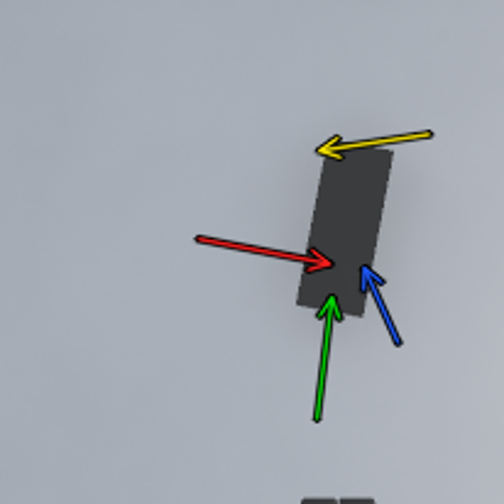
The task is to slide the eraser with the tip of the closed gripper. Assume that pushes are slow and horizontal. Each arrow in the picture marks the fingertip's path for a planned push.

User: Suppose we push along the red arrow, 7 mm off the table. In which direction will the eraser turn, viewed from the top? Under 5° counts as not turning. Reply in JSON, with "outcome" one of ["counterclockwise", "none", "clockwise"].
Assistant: {"outcome": "counterclockwise"}
